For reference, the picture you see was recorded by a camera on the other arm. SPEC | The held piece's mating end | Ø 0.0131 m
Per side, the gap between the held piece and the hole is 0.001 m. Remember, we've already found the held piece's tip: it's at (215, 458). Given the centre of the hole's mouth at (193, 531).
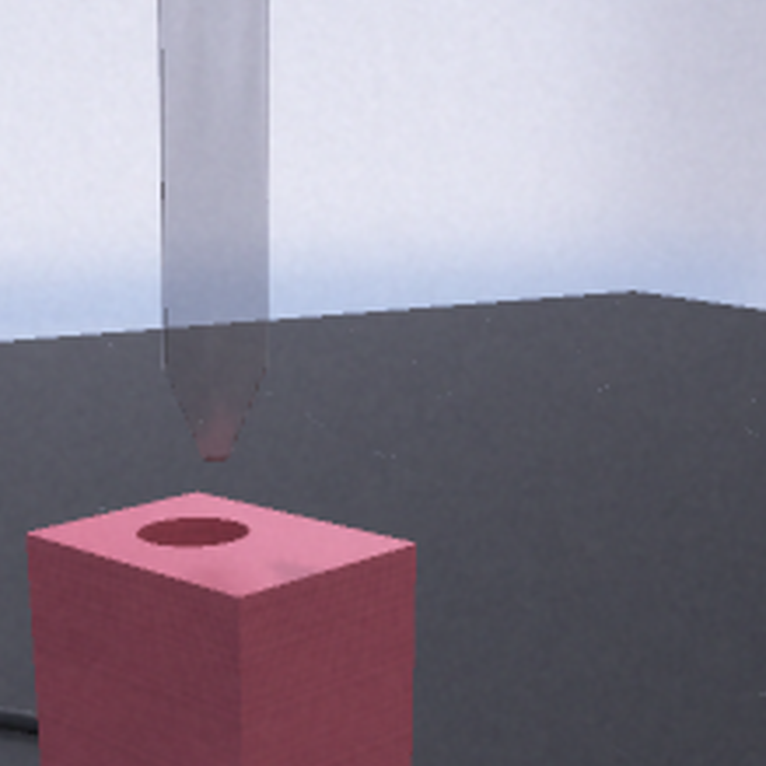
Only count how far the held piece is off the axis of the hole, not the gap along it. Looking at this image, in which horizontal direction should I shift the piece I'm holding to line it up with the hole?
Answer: To the left.

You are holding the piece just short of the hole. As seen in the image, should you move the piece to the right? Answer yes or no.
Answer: No

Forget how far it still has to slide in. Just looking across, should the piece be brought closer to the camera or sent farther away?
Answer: farther away

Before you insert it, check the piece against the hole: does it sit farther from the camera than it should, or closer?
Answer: Closer

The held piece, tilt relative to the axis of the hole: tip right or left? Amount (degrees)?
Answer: Left, 1 degree

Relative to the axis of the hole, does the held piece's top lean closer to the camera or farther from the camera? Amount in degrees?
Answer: Closer, 1 degree

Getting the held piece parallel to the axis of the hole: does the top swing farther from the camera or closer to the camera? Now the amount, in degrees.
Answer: Farther, 1 degree

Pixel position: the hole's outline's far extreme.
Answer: (193, 517)

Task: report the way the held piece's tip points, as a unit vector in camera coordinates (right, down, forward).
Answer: [0.02, 0.94, 0.33]

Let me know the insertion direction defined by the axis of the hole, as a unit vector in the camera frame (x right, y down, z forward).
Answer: [0.03, 0.95, 0.31]

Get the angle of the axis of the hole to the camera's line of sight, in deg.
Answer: 75 degrees

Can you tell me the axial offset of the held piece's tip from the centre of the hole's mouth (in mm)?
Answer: 10.5 mm

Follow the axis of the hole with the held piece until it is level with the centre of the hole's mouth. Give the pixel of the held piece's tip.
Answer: (217, 537)

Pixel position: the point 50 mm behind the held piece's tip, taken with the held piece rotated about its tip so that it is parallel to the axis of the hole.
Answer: (206, 44)
